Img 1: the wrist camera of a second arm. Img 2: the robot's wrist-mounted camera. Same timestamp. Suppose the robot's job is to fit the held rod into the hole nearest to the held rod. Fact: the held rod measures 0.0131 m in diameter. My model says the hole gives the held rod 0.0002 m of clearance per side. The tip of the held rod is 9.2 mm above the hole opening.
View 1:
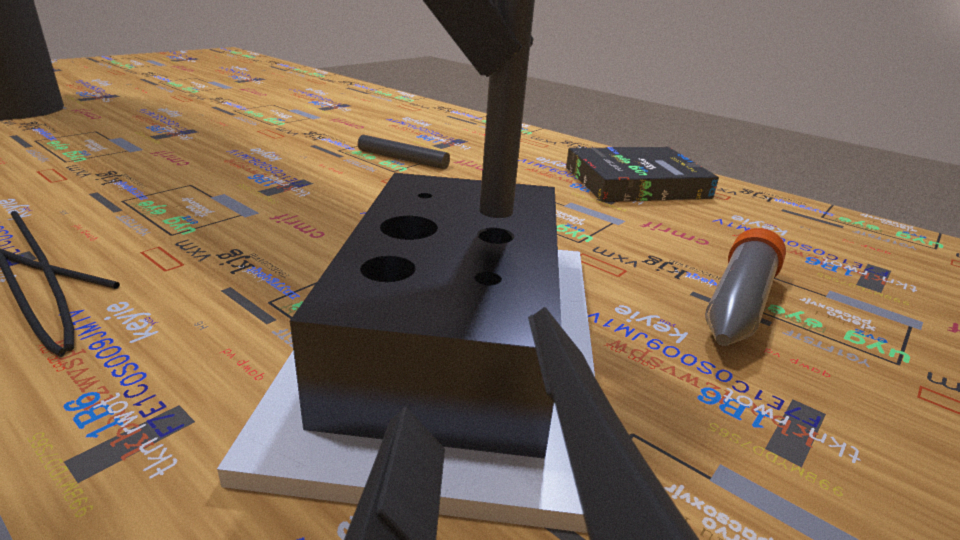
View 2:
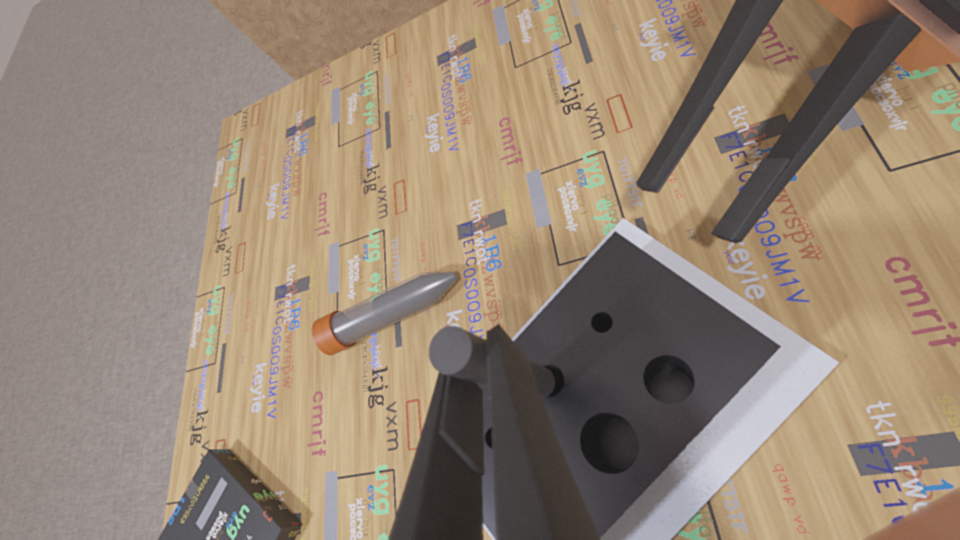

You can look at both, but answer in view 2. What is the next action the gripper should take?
Shift the held rod 2.2 mm toward the top of the picture. Then push it straight in.
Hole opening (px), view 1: (495, 235)
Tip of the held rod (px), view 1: (496, 211)
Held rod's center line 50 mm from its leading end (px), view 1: (507, 77)
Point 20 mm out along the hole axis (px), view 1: (499, 187)
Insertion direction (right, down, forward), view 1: [-0.06, 0.87, 0.48]
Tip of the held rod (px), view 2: (539, 382)
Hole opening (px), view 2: (547, 380)
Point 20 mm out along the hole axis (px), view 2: (534, 374)
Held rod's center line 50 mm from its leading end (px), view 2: (492, 365)
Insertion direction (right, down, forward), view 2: [0.40, 0.33, 0.85]
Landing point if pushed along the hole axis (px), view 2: (545, 384)
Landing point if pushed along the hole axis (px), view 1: (494, 233)
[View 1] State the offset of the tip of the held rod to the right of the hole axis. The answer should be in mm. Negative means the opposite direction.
-0.5
